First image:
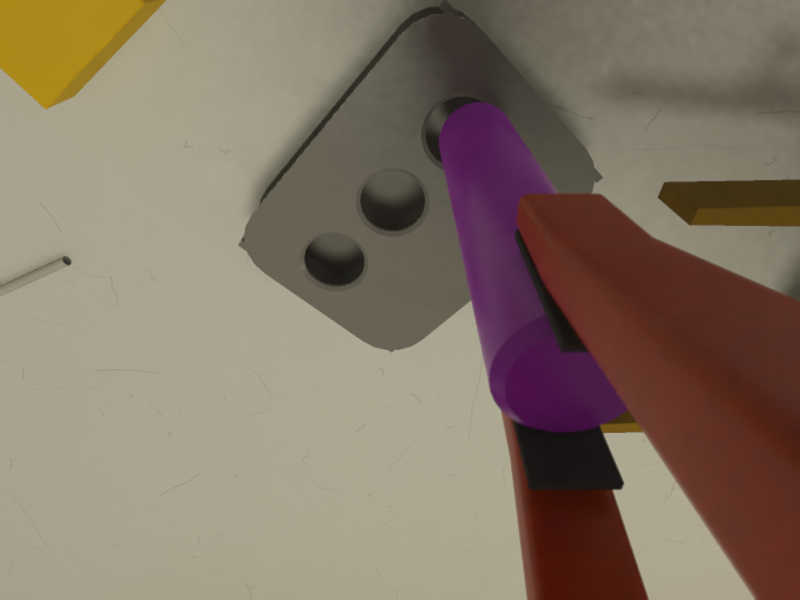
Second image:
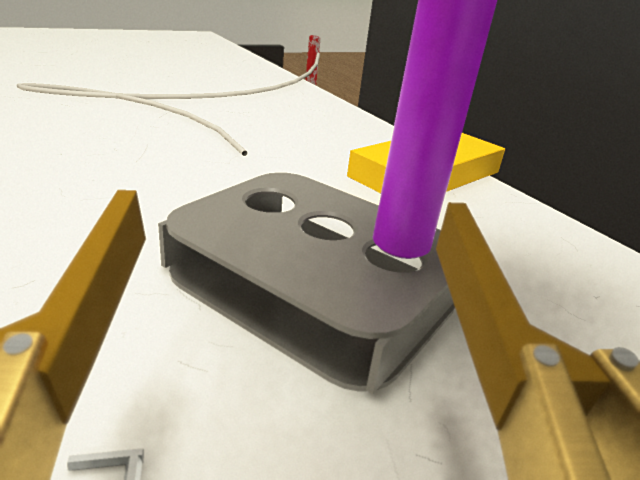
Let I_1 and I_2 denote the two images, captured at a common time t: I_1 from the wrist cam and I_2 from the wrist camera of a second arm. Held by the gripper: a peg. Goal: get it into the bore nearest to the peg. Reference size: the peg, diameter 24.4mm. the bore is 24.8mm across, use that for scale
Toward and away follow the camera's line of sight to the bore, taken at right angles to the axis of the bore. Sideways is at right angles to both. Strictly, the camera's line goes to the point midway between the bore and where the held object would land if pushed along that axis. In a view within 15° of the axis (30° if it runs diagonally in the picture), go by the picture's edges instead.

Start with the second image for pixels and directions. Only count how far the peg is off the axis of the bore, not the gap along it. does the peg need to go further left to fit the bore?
yes

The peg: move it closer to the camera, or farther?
Farther
